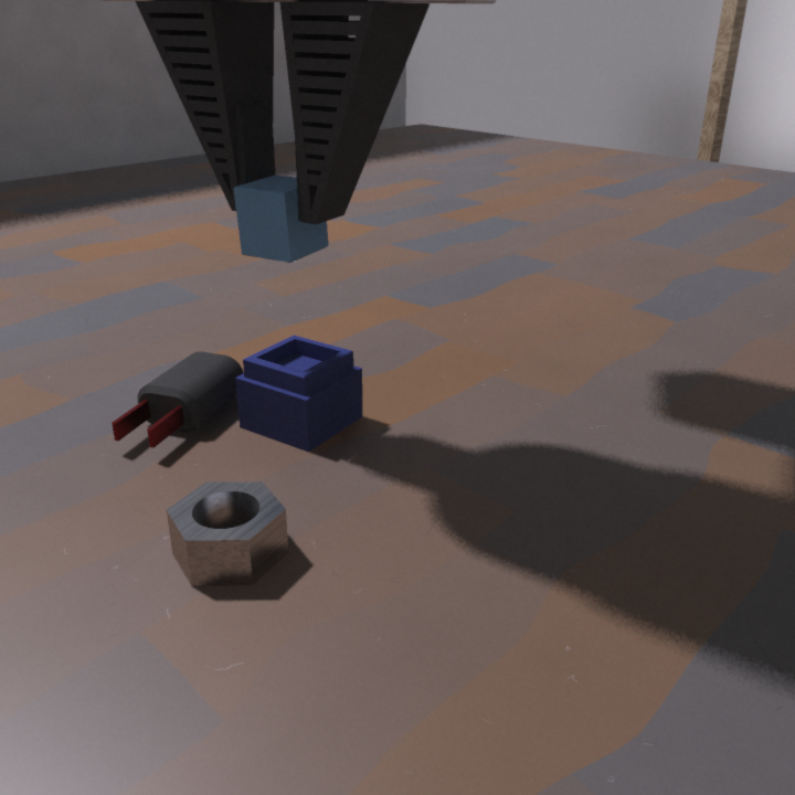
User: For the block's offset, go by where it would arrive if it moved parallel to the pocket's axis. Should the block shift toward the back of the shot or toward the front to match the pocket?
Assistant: Toward the back
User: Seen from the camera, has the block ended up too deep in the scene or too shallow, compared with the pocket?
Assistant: Too shallow
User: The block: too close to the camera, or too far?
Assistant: Too close
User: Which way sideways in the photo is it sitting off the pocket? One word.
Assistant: left
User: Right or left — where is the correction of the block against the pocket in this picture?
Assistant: Right
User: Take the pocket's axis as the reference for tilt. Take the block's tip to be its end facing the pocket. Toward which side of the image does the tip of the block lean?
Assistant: Right
